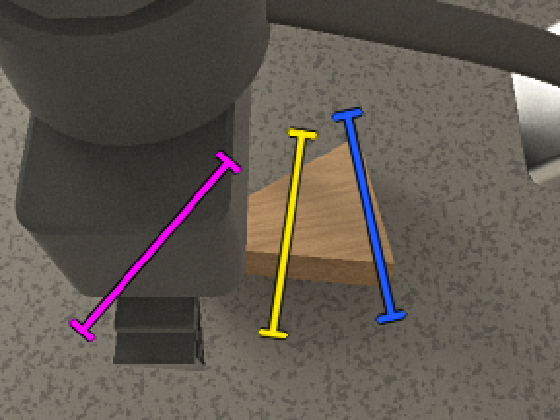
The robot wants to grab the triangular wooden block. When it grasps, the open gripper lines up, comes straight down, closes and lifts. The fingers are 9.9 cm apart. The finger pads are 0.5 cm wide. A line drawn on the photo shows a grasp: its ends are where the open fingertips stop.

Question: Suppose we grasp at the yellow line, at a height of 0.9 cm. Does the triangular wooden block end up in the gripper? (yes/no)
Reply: yes
